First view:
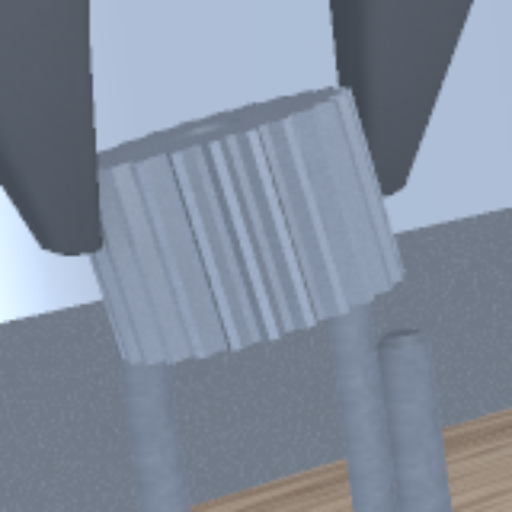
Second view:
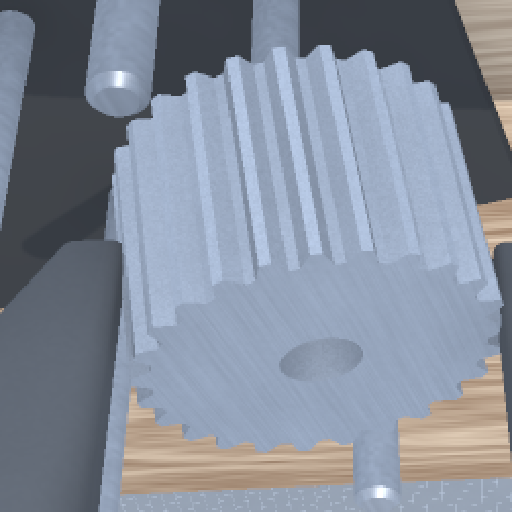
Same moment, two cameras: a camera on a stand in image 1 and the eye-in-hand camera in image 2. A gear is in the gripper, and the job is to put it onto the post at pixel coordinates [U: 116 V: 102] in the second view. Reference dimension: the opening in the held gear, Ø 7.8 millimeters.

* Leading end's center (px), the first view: [264, 313]
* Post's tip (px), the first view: [402, 333]
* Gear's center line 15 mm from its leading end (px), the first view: [228, 195]
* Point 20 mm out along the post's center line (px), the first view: [381, 175]
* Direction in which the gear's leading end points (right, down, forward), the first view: [0.26, 0.95, 0.19]
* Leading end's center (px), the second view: [286, 161]
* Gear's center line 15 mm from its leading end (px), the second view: [308, 284]
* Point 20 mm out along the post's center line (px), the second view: [99, 257]
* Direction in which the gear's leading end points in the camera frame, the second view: [-0.16, -0.77, 0.62]
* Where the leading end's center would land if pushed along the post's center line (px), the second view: [286, 119]
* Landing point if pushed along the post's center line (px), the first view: [271, 360]

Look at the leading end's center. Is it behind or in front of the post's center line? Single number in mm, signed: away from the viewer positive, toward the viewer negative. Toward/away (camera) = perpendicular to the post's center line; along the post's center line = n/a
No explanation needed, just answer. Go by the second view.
1.0

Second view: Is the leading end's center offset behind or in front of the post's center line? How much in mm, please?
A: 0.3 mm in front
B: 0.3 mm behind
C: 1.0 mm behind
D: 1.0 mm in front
C

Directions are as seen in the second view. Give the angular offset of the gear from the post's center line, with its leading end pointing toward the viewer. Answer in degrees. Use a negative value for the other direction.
3

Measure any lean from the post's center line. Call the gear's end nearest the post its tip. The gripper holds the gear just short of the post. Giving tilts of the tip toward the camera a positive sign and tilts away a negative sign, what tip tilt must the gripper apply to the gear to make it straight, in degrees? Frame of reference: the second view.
-3°

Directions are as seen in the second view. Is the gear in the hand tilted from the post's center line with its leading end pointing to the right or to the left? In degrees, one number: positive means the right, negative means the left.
-9

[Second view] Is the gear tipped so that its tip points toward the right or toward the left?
Its tip points toward the left.
